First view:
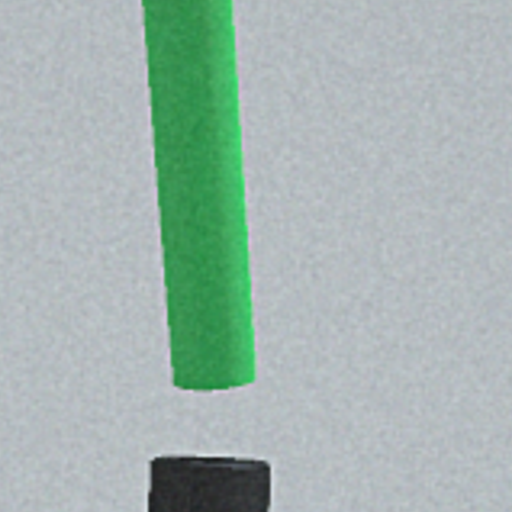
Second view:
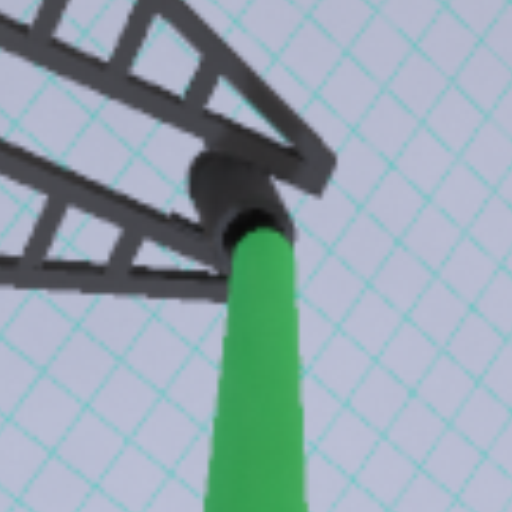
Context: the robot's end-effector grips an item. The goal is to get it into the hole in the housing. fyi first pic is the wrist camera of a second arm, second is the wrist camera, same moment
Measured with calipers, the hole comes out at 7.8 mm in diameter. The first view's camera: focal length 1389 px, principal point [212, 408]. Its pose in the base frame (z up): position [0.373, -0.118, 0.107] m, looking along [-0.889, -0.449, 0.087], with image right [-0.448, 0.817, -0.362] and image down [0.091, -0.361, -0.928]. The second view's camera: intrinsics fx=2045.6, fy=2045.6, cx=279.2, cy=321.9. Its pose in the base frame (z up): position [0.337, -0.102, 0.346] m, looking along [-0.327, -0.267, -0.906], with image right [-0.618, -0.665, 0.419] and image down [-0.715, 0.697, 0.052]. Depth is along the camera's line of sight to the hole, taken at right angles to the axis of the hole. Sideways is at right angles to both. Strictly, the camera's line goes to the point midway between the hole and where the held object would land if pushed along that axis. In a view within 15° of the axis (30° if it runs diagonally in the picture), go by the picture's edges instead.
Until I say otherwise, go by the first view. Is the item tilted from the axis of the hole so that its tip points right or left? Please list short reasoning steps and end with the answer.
Tip at [214, 380]
30 mm back along its center line: [189, 30]
If it were straight, that would be at [227, 41]
The difference has a component of 37.2 px left
At about 11.65 px/mm, that's 37.2 / 11.65 = 3.2 mm
Its back end leans asin(3.2 / 30) = 6° that way, so its tip points right
=> Right
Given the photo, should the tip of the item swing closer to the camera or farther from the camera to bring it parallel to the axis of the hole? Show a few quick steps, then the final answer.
If it were straight, the item would be seen about 91° from end-on
It's seen about 76° from end-on
Its back end leans 91 - 76 = 15° closer to the camera, so its tip points farther from the camera
=> Closer
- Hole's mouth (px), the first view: [210, 459]
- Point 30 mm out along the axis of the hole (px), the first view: [223, 120]
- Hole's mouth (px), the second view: [253, 238]
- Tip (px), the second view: [264, 260]
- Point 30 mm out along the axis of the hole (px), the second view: [299, 335]
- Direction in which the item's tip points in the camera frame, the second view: [0.00, -0.21, 0.98]
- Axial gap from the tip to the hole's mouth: 7.1 mm
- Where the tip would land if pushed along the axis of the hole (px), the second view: [254, 239]
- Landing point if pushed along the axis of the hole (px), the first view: [211, 459]
